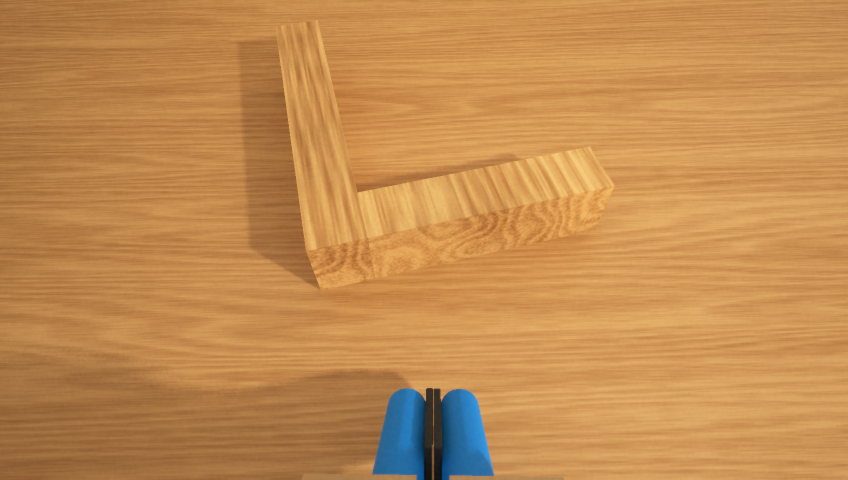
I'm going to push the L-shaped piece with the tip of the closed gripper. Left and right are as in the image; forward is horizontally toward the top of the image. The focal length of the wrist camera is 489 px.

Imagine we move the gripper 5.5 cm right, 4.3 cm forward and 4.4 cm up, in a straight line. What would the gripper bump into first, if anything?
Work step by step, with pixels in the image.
Path of the gripper's tip: (433, 421) to (643, 204)
Height above the table: 1.6 cm to 6.0 cm
Nothing is in the way.
Answer: Nothing

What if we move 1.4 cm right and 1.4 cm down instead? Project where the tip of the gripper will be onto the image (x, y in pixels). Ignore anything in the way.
(477, 433)

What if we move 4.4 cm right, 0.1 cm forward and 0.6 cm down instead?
(583, 421)
